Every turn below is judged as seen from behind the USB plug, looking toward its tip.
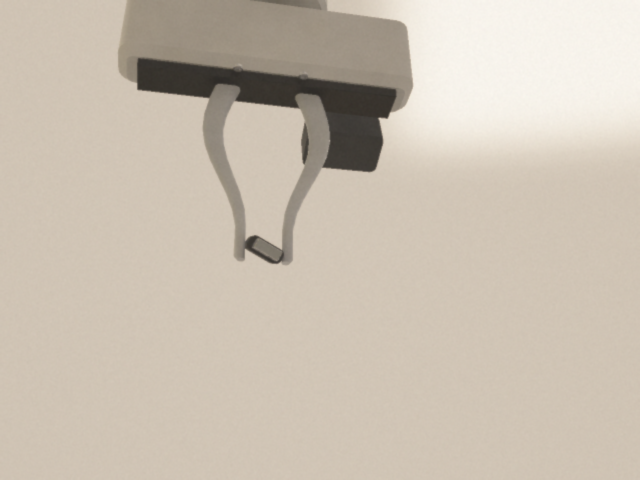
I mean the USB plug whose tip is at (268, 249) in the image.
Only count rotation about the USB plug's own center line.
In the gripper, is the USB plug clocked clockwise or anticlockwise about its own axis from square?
anticlockwise
